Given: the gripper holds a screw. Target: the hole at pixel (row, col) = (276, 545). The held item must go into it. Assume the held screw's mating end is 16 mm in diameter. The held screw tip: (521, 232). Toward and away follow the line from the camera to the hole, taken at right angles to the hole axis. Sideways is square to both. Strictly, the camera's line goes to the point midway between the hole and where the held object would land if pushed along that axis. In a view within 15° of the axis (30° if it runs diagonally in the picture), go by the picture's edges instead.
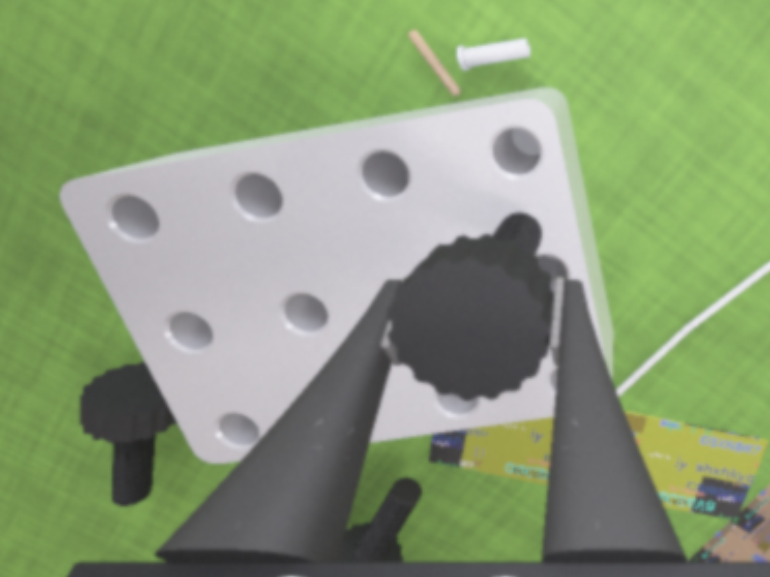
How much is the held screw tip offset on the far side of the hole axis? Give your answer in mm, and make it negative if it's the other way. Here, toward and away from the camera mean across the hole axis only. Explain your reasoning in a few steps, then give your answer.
Tip at (521, 232), hole at (545, 276)
Gap along the axis ≈ 6.8 mm
Pushed straight in, it lands at (524, 225)
Its miss has a component of 39.7 px towards the camera
Scale that way ≈ 2.46 px/mm
Offset = 39.7 / 2.46 = 16.1 mm
Answer: -16.1
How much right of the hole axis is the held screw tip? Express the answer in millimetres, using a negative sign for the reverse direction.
-14.2
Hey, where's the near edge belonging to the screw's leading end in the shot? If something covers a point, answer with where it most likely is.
(528, 214)
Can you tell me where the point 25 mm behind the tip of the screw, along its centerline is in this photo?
(506, 260)
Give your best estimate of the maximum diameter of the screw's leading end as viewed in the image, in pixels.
41
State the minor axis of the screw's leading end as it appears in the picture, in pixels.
37
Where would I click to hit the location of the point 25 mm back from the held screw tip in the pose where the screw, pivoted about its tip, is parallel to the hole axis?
(507, 259)
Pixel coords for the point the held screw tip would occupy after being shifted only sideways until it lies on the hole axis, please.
(542, 284)
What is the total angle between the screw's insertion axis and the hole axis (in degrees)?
0
